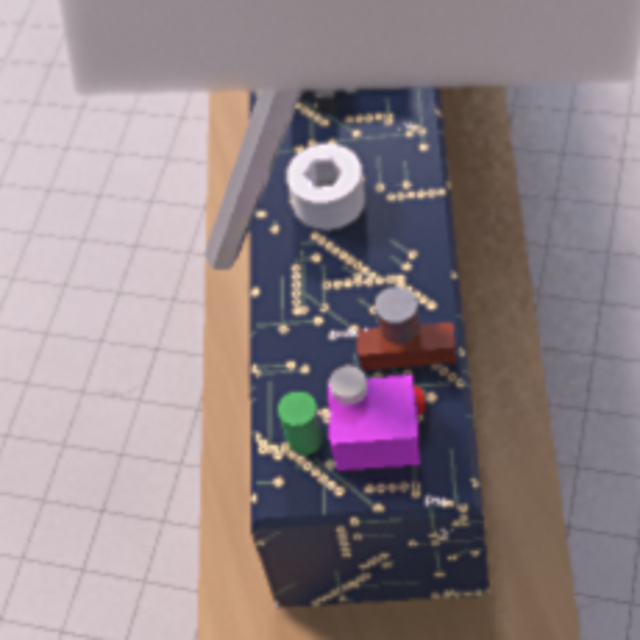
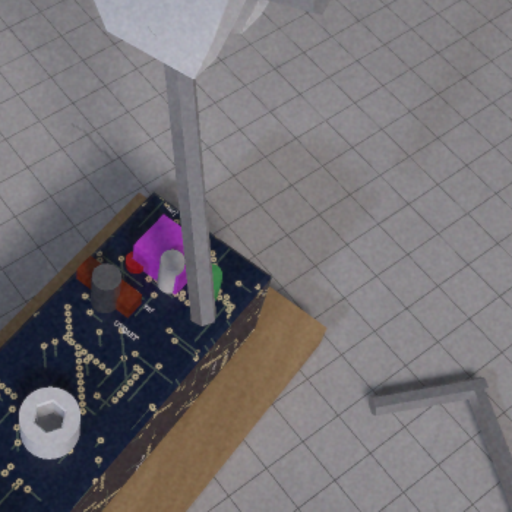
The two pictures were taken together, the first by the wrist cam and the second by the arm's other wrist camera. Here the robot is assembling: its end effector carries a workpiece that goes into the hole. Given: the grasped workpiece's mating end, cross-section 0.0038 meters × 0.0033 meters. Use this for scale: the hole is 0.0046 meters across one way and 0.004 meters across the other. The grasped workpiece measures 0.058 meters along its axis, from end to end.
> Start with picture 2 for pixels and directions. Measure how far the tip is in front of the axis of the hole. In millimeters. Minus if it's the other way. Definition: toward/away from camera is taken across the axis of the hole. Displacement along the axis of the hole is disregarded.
-12.1
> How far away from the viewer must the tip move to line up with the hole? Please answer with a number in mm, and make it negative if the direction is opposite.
-12.1
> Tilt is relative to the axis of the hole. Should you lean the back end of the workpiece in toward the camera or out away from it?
toward
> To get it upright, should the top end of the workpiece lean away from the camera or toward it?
toward
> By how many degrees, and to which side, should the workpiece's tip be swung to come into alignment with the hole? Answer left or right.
11 degrees, left
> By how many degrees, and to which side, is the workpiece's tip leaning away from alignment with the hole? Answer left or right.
11 degrees, right
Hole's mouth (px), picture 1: [323, 172]
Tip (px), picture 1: [220, 257]
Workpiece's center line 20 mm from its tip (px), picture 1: [254, 163]
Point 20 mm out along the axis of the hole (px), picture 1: [303, 61]
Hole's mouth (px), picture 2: [49, 416]
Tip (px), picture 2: [203, 317]
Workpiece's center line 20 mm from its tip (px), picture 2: [193, 209]
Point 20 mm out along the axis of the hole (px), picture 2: [48, 359]
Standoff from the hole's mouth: 13.3 mm
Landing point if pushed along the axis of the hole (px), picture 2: [194, 356]
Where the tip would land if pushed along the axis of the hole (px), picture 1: [240, 324]
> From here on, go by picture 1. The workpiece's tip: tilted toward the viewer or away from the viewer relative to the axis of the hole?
Away
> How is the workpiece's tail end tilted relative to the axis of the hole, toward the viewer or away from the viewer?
Toward
